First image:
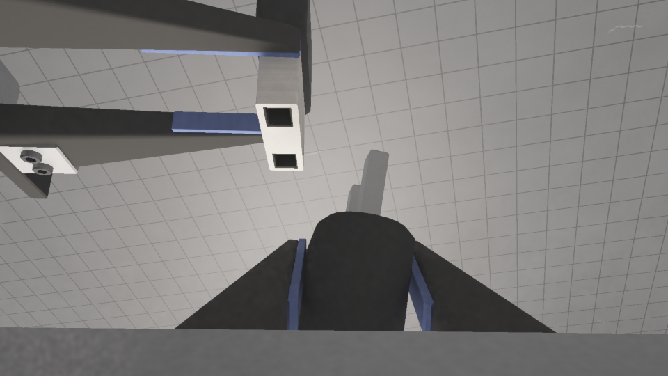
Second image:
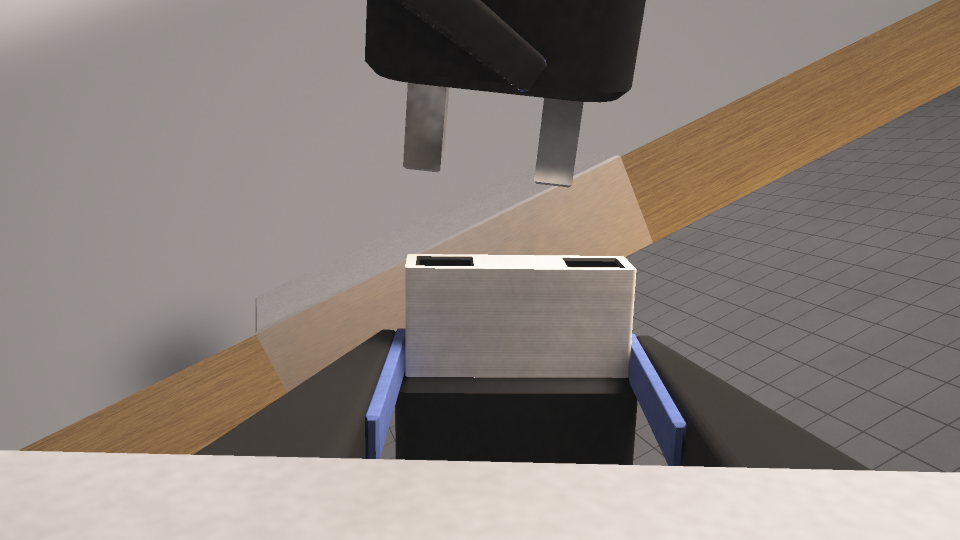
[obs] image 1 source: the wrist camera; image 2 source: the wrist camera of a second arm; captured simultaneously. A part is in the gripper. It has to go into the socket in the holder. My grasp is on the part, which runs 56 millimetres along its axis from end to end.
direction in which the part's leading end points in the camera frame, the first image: [0.17, -0.93, 0.34]
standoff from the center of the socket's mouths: 10 mm

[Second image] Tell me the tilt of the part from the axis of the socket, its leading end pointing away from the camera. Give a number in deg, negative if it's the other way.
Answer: +9

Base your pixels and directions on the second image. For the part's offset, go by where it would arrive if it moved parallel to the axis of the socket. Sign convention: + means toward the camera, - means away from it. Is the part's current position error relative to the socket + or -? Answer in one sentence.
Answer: The error is -.

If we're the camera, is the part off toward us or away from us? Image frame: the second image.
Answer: away from us
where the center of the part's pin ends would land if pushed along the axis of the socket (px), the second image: (486, 234)

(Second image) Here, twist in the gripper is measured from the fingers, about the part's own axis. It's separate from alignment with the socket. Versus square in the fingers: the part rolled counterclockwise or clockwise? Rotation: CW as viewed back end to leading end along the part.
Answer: clockwise
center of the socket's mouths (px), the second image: (519, 261)
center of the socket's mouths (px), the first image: (282, 140)

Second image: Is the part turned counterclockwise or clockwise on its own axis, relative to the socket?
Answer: clockwise
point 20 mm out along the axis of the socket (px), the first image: (278, 219)

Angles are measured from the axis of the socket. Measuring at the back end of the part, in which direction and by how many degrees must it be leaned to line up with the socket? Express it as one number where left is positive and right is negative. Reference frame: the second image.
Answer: +4°

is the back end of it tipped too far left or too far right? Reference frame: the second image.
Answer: right
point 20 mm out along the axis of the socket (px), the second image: (523, 125)
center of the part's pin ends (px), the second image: (487, 175)
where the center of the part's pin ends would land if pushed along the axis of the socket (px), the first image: (366, 134)
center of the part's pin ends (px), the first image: (367, 173)
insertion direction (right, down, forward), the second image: [-0.02, 0.97, 0.24]
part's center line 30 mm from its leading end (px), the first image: (346, 305)
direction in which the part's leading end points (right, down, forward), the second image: [-0.09, 0.92, 0.39]

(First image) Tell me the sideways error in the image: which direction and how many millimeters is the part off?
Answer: Right, 20 mm

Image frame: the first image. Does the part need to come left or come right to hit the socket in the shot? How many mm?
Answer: Left, 20 mm
